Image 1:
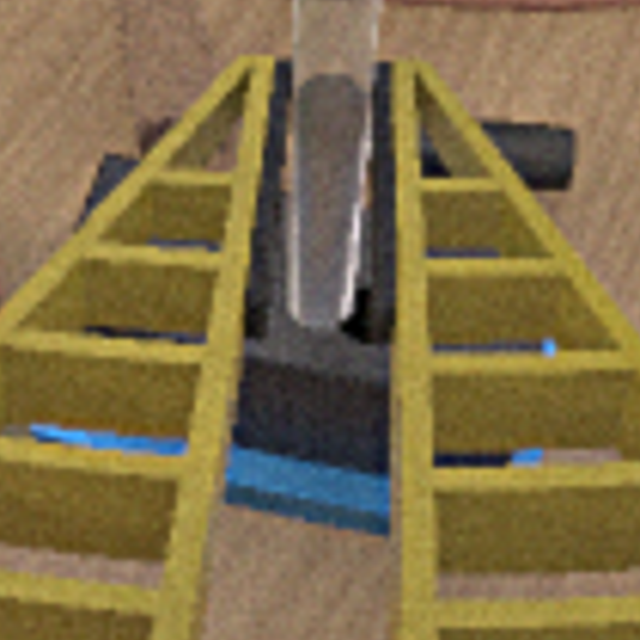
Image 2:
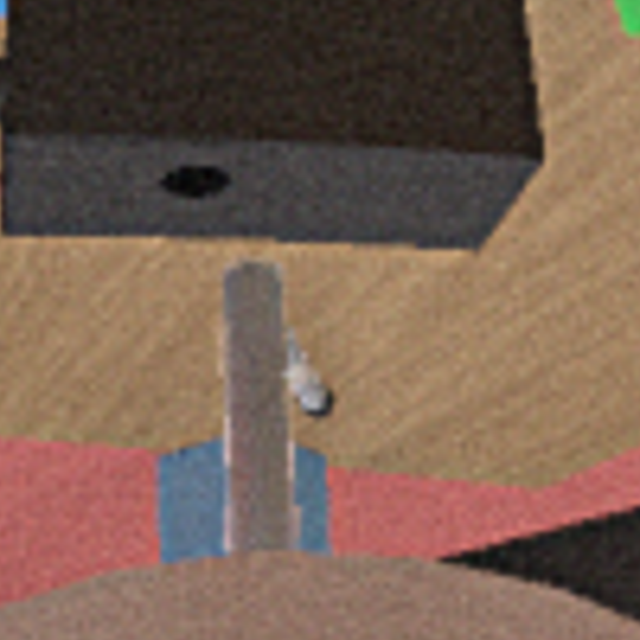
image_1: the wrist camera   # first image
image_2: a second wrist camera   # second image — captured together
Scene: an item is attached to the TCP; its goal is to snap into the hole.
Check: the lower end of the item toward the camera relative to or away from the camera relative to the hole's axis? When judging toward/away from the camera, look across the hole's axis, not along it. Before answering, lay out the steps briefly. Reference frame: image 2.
Image 2: tip at (251, 268), hole at (195, 181)
Image 1: tip at (320, 304), hole at (368, 315)
Let g be the gap along the axis, d the offset away from image 2's camera, and s the offset to the right in image 2
s ≈ 7.2 mm
In image 2 it looks 11.7 mm out along the axis: 0.88 g + 0.47 d - 0.01 s = 11.7
In image 1 it looks 0.9 mm out along the axis: 0.4 g + 0.91 d - 0.06 s = 0.9
Solving: g = 16.5 mm, d = -5.8 mm
=> Toward
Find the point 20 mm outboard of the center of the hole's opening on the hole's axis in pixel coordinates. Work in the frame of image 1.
(376, 259)
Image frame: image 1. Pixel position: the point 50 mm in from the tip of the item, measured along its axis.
(330, 120)
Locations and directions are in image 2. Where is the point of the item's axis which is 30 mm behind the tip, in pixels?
(260, 485)
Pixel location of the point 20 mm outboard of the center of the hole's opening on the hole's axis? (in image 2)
(198, 311)
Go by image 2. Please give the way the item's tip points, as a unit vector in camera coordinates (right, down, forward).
[-0.05, -0.98, 0.17]
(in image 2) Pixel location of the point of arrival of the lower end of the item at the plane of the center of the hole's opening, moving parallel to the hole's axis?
(247, 160)
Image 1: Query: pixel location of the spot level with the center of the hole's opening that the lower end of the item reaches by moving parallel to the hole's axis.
(317, 347)
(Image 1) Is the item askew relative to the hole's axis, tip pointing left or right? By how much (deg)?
0°
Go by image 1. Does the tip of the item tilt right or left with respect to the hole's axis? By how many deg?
0°
